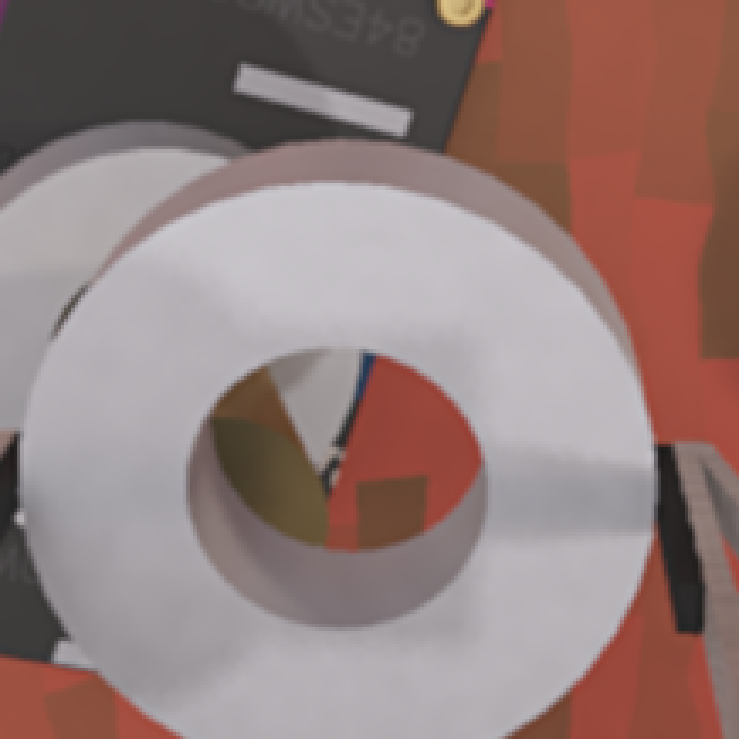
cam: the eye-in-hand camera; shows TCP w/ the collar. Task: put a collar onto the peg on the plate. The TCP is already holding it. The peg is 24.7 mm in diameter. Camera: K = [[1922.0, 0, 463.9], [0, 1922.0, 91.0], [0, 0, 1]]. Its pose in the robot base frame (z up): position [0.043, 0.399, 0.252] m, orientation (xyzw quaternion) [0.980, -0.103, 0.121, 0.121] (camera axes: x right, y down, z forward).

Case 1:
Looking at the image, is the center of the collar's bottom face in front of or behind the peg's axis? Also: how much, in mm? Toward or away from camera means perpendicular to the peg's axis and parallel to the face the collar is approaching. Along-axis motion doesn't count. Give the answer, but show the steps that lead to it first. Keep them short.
Leading end at [349, 423], peg at [208, 532]
Gap along the axis ≈ 16.8 mm
Pushed straight on, it lands at [315, 360]
Its miss has a component of 113.3 px toward the viewer
Scale that way ≈ 9.1 px/mm
Offset = 113.3 / 9.1 = 12.5 mm
So: in front, 12.5 mm
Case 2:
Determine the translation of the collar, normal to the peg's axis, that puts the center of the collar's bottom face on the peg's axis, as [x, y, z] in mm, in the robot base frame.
[-14.1, -15.0, 0.0]
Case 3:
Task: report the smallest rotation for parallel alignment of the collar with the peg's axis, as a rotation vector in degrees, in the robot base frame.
[3, 16, 0]
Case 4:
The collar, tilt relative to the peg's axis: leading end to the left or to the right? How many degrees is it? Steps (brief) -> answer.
Leading end at [349, 423]
10 mm back along its center line: [341, 467]
If it were straight, that would be at [373, 466]
The difference has a component of 29.9 px to the left
At about 11.55 px/mm, that's 29.9 / 11.55 = 2.6 mm
Its rear end leans asin(2.6 / 10) = 15° that way, so its leading end points to the right
So: right, 15 deg
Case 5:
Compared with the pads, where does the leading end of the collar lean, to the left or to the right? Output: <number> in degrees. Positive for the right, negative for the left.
0
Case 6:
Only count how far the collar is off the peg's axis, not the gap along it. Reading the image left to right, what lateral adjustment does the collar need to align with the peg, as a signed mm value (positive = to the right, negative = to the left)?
-16.4 mm
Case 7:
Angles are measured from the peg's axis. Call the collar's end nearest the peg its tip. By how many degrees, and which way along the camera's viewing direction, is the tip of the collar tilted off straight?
6° away from the camera
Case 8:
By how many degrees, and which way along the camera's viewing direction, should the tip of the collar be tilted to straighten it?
6° toward the camera
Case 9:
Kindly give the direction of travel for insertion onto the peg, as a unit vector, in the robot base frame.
[0.00, 0.00, -1.00]
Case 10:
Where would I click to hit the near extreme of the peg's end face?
[163, 428]
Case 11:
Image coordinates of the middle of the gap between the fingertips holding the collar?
[344, 456]
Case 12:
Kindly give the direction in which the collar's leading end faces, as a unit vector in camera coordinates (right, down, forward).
[0.01, -0.22, 0.98]
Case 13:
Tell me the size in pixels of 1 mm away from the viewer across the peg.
9.0
